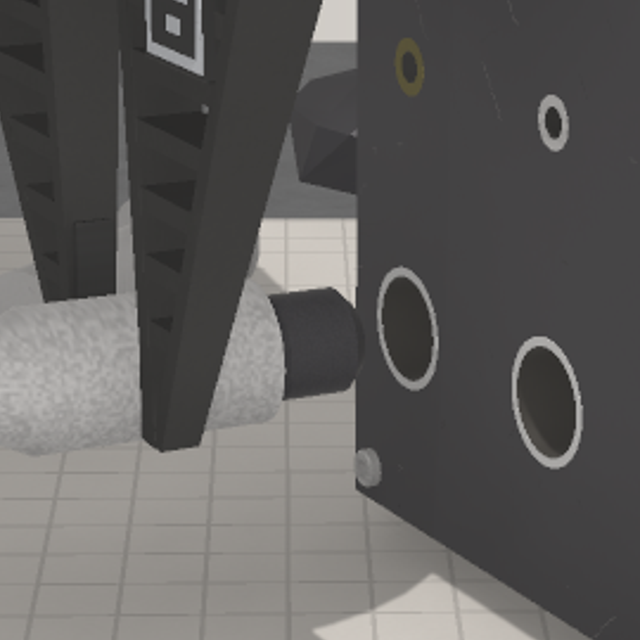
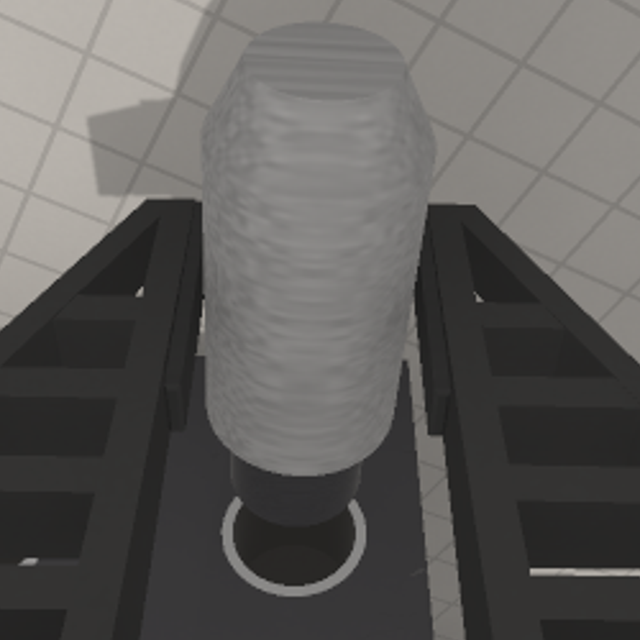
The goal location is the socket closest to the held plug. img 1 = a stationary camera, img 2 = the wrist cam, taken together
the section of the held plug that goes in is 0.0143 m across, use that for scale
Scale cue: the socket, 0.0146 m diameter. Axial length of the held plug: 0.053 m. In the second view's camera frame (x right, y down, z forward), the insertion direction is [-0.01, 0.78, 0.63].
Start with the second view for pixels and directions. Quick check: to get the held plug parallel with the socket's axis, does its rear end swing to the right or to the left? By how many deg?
2° left
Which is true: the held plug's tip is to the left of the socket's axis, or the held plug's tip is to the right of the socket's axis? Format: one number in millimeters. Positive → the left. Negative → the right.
0
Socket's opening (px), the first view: (407, 328)
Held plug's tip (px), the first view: (349, 337)
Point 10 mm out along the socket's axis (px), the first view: (342, 338)
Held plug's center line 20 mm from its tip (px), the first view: (213, 356)
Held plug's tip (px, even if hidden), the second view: (294, 483)
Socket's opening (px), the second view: (294, 530)
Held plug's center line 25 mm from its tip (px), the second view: (305, 322)
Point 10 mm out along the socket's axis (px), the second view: (294, 478)
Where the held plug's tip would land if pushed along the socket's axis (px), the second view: (294, 530)
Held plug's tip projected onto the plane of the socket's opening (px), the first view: (407, 329)
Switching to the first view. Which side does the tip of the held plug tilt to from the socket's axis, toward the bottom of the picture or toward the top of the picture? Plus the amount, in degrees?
1° down
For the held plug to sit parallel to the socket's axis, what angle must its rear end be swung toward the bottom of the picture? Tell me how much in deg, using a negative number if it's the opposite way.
1
